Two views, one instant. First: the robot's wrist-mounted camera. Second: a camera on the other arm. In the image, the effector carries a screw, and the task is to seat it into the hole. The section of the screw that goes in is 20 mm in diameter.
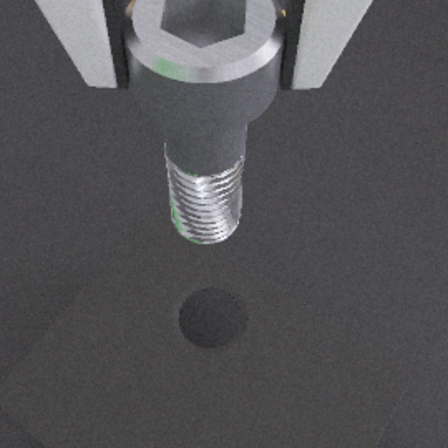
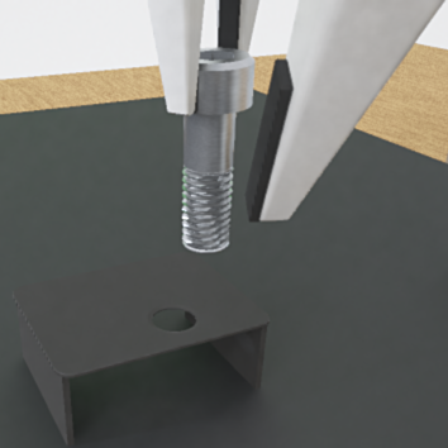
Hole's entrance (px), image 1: (209, 316)
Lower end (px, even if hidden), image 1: (205, 215)
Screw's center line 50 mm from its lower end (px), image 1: (204, 102)
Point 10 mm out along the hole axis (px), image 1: (208, 304)
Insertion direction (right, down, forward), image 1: [0.03, 0.56, 0.83]
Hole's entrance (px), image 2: (174, 317)
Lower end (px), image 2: (205, 243)
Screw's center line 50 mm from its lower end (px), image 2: (209, 125)
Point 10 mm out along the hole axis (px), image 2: (174, 299)
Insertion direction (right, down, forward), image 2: [0.01, 0.86, 0.51]
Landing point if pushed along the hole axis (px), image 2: (201, 326)
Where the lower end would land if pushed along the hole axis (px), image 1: (211, 276)

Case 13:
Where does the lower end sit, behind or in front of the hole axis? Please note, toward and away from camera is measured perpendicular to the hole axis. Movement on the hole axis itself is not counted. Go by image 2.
In front

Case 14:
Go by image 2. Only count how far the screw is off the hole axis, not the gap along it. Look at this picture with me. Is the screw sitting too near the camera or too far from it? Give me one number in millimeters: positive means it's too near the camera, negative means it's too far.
+6.5 mm

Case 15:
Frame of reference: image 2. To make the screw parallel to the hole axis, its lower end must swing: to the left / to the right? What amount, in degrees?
Left, 1.0°

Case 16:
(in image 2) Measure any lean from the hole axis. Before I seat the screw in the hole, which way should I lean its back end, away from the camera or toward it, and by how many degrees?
Away from the camera, by 1.9 degrees.

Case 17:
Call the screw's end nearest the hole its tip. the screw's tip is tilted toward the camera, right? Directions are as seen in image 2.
no
